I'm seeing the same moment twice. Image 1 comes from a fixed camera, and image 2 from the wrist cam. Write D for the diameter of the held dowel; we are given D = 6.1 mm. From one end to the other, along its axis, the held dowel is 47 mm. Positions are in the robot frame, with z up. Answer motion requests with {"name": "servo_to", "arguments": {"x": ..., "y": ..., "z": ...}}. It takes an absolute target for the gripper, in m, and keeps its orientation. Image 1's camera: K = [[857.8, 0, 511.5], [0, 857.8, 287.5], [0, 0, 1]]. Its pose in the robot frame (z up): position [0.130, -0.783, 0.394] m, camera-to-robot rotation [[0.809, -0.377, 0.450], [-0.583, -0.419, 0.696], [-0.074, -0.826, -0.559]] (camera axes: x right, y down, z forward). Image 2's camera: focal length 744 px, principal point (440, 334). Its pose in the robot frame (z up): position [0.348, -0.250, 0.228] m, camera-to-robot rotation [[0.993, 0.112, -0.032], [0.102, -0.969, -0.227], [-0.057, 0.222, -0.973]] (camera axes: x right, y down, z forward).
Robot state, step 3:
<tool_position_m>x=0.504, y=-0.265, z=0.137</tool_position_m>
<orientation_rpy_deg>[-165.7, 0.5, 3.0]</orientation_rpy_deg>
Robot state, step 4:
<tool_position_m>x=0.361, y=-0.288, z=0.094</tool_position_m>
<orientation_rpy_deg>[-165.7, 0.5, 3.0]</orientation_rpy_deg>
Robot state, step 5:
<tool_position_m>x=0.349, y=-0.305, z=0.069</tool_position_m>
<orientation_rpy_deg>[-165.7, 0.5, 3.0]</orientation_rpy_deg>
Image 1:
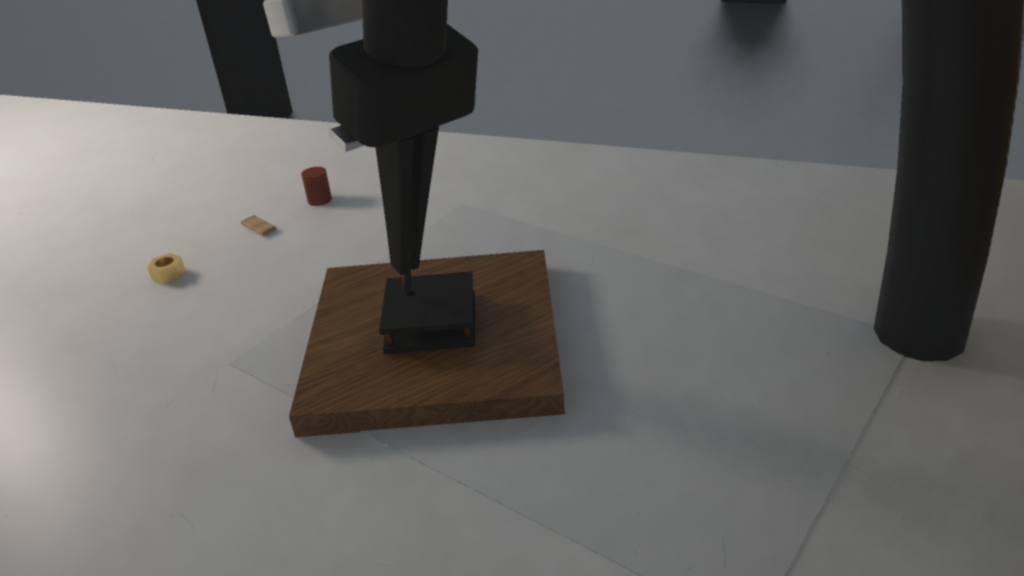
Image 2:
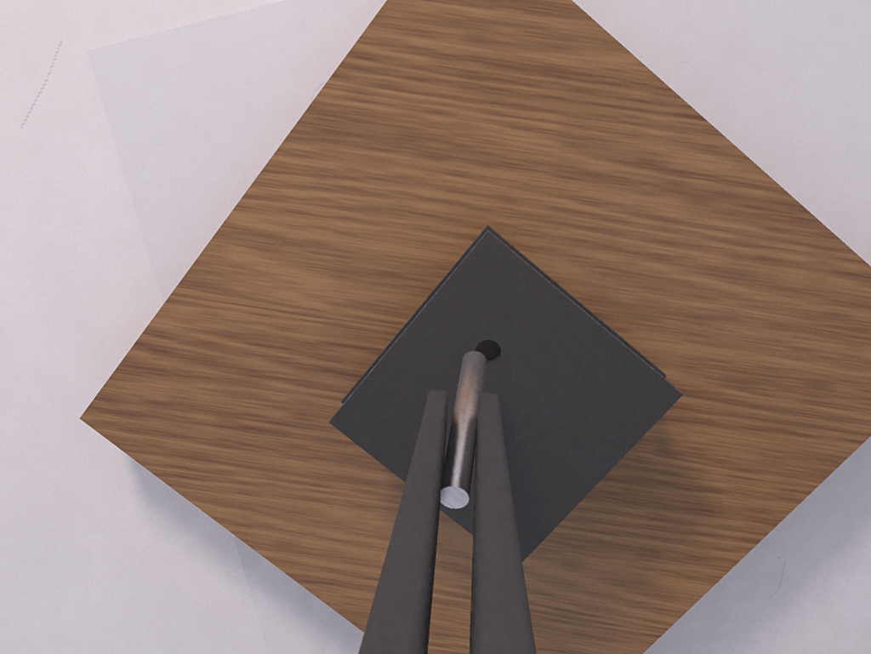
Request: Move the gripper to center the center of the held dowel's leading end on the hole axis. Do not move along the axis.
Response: {"name": "servo_to", "arguments": {"x": 0.352, "y": -0.304, "z": 0.069}}
